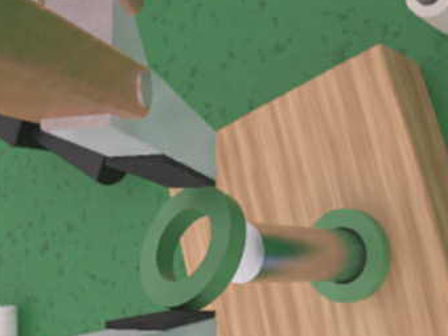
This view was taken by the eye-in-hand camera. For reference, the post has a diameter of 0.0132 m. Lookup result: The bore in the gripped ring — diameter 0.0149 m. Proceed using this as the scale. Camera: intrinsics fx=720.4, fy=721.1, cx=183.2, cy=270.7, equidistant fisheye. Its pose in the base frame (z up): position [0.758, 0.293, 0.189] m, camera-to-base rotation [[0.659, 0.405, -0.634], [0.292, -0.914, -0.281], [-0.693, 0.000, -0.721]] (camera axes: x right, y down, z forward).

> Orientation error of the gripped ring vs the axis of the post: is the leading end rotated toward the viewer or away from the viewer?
toward

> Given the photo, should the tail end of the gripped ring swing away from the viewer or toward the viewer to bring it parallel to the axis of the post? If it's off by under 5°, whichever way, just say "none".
toward

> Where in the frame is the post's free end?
(239, 252)

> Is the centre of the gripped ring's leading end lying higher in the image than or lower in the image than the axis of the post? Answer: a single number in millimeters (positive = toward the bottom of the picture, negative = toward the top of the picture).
0

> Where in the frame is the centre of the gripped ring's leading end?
(199, 252)

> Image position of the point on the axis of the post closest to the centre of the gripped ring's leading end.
(184, 250)

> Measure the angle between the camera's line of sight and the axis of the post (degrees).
39°

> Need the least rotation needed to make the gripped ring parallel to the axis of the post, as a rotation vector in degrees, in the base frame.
[15, 12, 0]

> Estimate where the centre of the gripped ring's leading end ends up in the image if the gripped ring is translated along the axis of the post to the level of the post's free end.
(254, 253)

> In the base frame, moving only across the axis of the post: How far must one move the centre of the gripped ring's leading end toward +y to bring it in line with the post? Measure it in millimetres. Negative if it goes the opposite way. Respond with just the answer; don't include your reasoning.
-1

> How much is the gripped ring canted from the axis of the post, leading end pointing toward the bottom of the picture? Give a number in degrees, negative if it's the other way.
+18

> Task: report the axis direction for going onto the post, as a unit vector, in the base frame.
[0.00, 0.00, -1.00]

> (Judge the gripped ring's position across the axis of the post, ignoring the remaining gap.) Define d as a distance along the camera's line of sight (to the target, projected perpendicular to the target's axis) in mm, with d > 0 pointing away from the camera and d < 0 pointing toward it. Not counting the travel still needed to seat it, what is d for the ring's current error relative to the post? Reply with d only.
-4

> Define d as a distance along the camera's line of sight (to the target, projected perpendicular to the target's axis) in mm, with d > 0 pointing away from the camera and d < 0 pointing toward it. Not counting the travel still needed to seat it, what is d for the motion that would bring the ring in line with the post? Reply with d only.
4

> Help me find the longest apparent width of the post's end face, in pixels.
62 px

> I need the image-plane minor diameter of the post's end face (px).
48 px

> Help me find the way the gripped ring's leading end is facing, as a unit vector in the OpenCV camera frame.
[0.72, 0.31, 0.62]

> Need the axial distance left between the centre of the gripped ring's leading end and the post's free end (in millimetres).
17 mm
